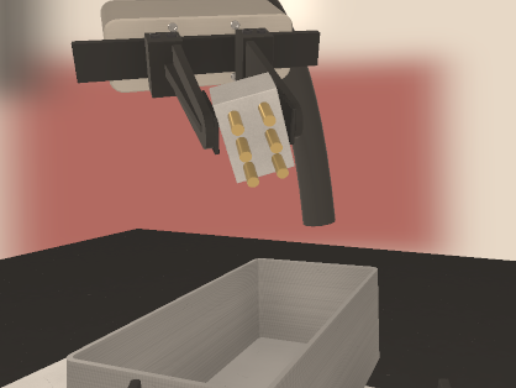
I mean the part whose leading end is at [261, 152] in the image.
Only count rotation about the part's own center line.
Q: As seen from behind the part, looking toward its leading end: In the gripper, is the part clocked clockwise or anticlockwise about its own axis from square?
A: Clockwise

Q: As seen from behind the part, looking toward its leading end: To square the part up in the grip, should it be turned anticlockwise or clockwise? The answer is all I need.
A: Anticlockwise

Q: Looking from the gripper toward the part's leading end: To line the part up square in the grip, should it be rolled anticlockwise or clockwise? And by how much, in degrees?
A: Anticlockwise, 14°
